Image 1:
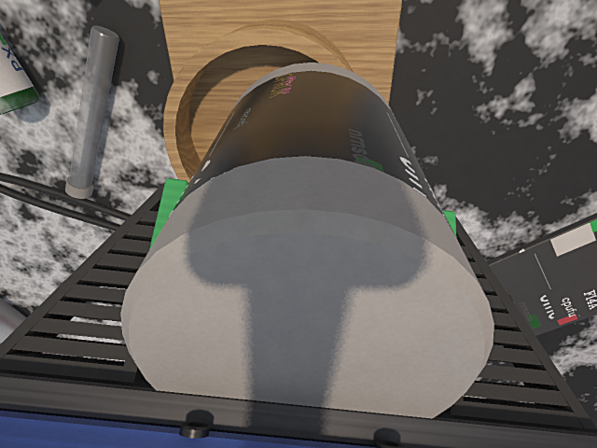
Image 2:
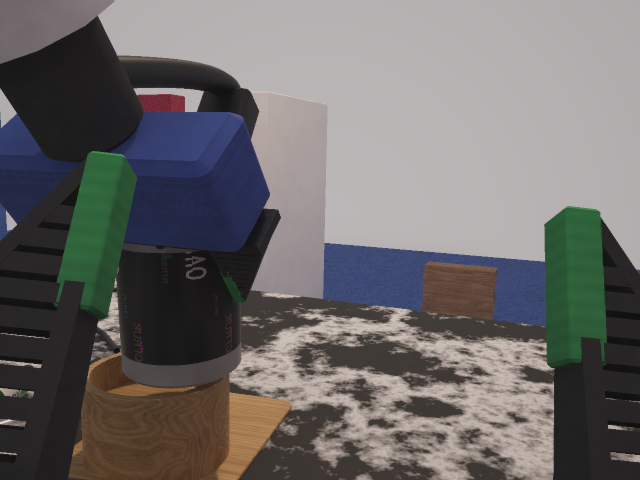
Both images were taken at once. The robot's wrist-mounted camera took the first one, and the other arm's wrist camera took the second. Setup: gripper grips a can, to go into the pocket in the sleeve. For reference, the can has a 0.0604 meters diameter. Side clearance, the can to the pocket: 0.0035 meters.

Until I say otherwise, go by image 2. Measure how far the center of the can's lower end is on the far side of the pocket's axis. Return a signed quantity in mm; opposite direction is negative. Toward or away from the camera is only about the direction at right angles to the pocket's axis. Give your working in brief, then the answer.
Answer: Image 2: leading end at (183, 364), pocket at (157, 369)
Image 1: leading end at (310, 154), pocket at (267, 148)
Let g be the gap along the axis, d the offset away from image 2's camera, and s the offset to the right in image 2
s ≈ 13.4 mm
In image 2 it looks 1.8 mm out along the axis: 0.94 g + 0.35 d - 0.01 s = 1.8
In image 1 it looks -2.6 mm out along the axis: 0.37 g - 0.62 d - 0.69 s = -2.6
Solving: g = 4.9 mm, d = -7.8 mm
Answer: -7.8
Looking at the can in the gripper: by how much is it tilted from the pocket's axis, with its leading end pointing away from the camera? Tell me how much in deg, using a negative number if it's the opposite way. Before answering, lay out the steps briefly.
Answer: If it were straight, the can would be seen about 70° from end-on
It's seen about 67° from end-on
Its rear end leans 70 - 67 = 3° toward the camera, so its leading end points away from the camera
Answer: 3
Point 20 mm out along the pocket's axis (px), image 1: (261, 171)
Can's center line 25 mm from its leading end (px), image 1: (309, 190)
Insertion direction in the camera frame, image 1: [0.04, -0.55, 0.83]
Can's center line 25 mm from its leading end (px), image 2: (181, 318)
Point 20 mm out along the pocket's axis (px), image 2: (156, 333)
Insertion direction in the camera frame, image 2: [-0.02, 0.99, 0.15]
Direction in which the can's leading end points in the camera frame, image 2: [0.00, 0.98, 0.20]
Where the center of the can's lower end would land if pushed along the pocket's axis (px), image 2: (183, 373)
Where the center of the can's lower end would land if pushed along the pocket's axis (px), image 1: (310, 149)
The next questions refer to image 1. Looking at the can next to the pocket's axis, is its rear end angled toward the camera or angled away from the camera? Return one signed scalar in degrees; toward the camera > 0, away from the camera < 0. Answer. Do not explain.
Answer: -3
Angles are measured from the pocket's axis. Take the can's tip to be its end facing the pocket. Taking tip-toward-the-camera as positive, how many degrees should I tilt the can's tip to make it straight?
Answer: -3 degrees
